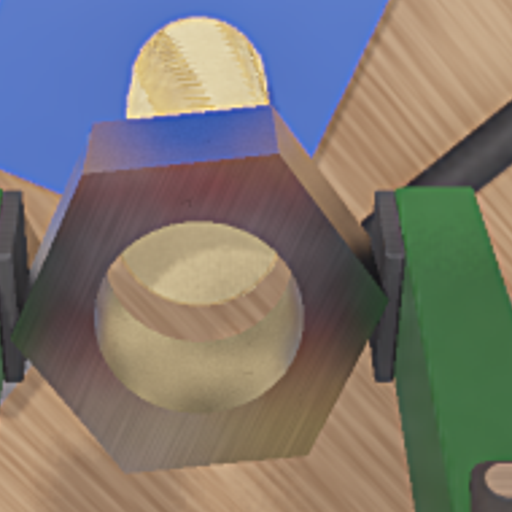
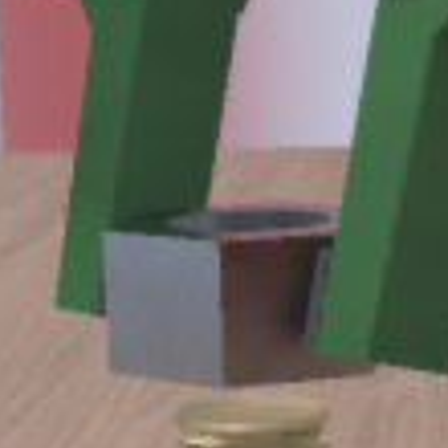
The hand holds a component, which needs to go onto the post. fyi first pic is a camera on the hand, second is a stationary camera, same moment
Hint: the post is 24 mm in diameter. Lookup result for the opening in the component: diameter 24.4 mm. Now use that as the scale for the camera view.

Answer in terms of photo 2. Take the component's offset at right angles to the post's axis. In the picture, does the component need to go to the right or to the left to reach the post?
It needs to go to the left.

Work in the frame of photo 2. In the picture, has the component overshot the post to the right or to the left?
It has overshot to the right.

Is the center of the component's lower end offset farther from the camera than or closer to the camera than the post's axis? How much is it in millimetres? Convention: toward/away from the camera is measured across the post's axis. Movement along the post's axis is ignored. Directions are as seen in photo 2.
Farther, 0.7 mm

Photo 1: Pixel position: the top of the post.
(198, 228)

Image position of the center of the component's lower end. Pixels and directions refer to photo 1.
(199, 255)

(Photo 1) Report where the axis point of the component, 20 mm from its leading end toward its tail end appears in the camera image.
(199, 318)

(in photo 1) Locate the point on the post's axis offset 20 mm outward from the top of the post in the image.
(198, 286)

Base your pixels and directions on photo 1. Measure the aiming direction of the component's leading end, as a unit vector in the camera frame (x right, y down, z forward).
[-0.01, -0.36, 0.93]

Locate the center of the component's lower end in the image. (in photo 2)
(254, 359)

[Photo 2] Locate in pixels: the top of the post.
(251, 408)

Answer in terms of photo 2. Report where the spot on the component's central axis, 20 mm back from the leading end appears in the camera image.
(251, 223)

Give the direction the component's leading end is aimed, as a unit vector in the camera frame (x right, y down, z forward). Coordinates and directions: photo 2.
[0.03, 0.96, 0.26]

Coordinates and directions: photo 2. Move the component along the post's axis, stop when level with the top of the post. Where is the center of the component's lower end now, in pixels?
(256, 407)

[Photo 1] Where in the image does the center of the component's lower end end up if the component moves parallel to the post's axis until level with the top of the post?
(199, 235)

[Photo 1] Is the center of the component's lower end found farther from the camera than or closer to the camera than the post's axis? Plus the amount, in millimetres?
Farther, 1.0 mm

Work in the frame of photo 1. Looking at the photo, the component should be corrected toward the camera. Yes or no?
Yes
